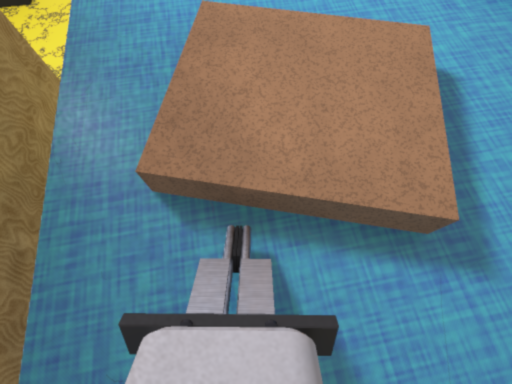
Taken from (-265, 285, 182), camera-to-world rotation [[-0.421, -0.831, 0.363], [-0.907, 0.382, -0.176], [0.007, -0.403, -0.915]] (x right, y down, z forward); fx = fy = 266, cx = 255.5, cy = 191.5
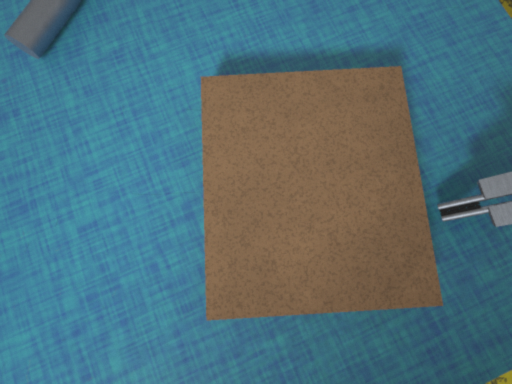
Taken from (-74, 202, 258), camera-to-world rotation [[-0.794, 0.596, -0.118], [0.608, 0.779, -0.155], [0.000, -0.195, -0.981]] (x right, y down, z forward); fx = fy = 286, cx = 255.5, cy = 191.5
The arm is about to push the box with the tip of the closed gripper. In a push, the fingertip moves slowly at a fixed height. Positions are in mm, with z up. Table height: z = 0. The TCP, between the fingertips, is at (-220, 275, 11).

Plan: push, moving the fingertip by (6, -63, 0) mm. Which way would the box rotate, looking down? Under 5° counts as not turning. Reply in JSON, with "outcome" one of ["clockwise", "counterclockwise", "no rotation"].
{"outcome": "counterclockwise"}

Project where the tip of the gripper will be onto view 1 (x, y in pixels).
(318, 189)

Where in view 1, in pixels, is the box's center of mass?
(300, 102)
